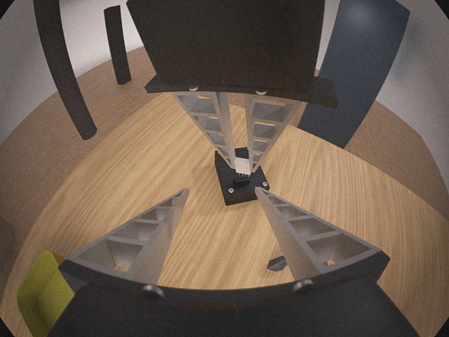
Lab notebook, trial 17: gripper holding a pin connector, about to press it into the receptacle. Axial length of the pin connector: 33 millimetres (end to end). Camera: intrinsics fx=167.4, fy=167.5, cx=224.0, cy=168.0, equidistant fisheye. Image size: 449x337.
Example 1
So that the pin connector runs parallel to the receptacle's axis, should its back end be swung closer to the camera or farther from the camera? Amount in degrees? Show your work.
Tip at [244, 175]
30 mm back along its center line: [242, 161]
If it were straight, that would be at [249, 157]
The difference has a component of 4.8 px closer to the camera
At about 0.77 px/mm, that's 4.8 / 0.77 = 6.2 mm
Its back end leans asin(6.2 / 30) = 12° that way, so its tip points farther from the camera
So: 12° farther
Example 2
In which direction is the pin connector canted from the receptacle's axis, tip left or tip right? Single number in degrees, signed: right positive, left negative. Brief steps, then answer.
Tip at [244, 175]
30 mm back along its center line: [242, 161]
If it were straight, that would be at [249, 157]
The difference has a component of 5.0 px left
At about 1.04 px/mm, that's 5.0 / 1.04 = 4.8 mm
Its back end leans asin(4.8 / 30) = 9° that way, so its tip points right
So: 9
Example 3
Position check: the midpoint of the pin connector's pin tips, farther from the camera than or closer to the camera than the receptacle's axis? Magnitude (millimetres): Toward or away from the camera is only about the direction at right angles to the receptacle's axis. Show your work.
Tip at [244, 175], receptacle at [242, 178]
Gap along the axis ≈ 8.0 mm
Pushed straight in, it lands at [242, 179]
Its miss has a component of 1.0 px closer to the camera
Scale that way ≈ 0.71 px/mm
Offset = 1.0 / 0.71 = 1.4 mm
So: 1.4 mm closer
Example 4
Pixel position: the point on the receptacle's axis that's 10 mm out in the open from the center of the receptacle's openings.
[243, 173]
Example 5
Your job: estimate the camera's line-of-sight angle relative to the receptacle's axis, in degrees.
36
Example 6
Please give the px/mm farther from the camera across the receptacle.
0.7
